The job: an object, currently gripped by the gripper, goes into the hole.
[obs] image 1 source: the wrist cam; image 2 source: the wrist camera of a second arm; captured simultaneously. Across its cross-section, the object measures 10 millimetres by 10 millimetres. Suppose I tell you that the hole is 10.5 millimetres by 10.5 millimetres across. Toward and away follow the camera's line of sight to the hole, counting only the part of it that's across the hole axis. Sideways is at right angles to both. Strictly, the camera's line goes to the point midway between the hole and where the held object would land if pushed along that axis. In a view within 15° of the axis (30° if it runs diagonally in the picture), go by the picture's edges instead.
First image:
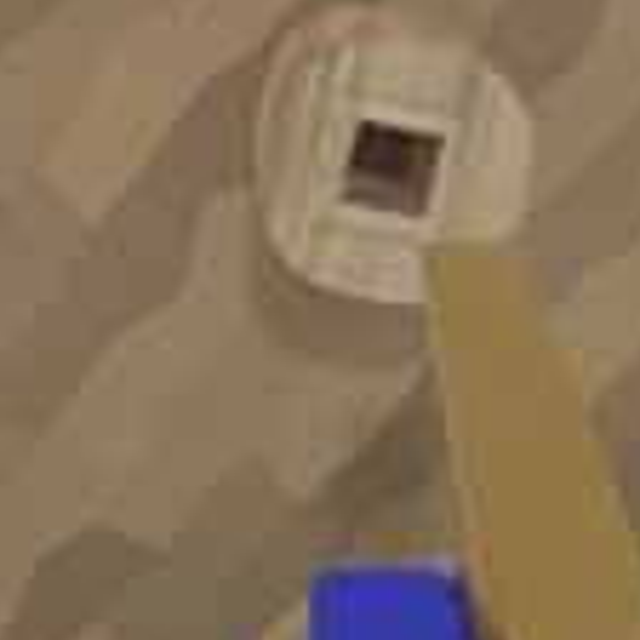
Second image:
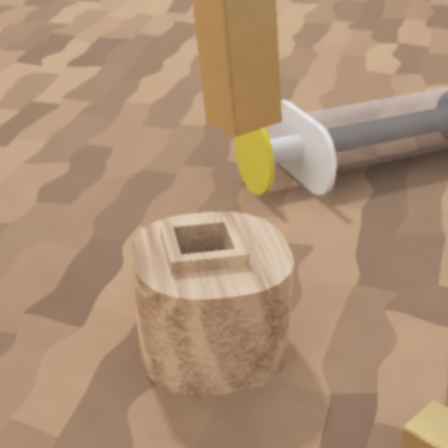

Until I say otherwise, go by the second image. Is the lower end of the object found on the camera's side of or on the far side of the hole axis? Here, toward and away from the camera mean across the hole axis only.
Camera's side
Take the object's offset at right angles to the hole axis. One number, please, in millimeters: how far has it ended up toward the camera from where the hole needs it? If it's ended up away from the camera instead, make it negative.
+2.9 mm
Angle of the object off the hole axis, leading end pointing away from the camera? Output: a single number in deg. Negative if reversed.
-1
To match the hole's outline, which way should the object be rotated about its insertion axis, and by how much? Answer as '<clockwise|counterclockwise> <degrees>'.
clockwise 20
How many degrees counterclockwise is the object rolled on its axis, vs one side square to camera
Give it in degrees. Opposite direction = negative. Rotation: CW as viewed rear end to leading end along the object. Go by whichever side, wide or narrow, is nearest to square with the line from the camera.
31
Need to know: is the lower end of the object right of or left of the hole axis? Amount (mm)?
Right, 7.3 mm
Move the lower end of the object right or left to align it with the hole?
Left
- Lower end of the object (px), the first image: [473, 288]
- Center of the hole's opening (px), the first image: [392, 169]
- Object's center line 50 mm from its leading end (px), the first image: [524, 469]
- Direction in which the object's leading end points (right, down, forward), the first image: [0.10, -0.35, 0.93]
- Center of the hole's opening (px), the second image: [203, 237]
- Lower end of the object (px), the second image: [243, 120]
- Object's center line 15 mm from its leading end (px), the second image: [236, 32]
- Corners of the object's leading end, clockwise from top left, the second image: [204, 120], [251, 105], [283, 121], [234, 137]
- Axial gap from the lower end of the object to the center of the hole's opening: 25.3 mm
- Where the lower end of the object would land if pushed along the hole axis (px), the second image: [241, 245]
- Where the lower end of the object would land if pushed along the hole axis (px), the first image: [438, 216]
